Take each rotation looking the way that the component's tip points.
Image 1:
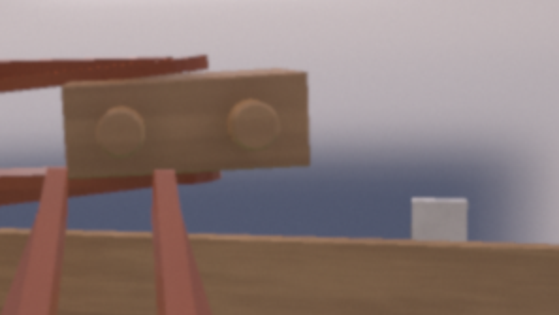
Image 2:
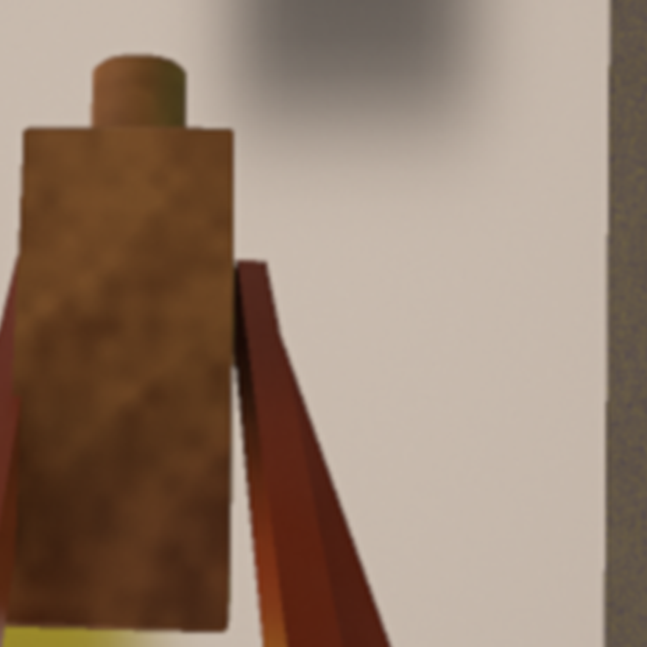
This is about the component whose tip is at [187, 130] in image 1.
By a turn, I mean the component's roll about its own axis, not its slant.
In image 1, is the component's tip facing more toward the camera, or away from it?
Toward
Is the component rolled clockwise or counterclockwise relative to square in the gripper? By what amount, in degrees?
Counterclockwise, 4.2 degrees
